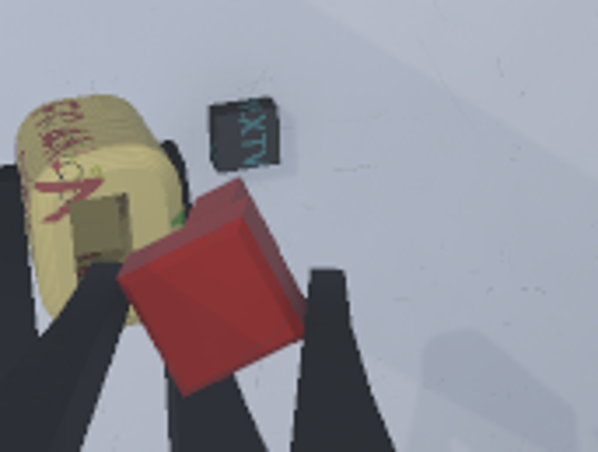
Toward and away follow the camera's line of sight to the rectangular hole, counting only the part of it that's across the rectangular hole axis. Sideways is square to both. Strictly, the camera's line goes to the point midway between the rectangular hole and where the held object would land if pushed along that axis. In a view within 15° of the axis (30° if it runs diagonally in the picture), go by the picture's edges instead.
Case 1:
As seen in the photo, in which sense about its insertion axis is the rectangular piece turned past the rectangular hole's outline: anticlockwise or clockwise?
anticlockwise
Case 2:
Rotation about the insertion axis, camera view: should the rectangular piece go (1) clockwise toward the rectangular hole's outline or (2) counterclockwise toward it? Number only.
1
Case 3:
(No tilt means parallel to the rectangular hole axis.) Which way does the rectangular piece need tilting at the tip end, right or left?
Left
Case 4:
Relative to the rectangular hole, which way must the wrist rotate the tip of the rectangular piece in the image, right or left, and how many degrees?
Left, 17 degrees
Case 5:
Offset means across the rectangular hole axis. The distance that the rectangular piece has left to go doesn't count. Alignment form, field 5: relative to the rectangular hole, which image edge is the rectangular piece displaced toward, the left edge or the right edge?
Right edge
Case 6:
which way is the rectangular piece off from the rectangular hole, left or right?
right
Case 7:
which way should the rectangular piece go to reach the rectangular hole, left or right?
left
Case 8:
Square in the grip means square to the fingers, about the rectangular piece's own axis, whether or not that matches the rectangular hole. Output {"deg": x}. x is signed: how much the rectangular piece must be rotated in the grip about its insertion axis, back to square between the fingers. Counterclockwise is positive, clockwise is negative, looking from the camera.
{"deg": -29}
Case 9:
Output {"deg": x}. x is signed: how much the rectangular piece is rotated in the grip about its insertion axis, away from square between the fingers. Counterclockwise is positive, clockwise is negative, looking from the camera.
{"deg": 29}
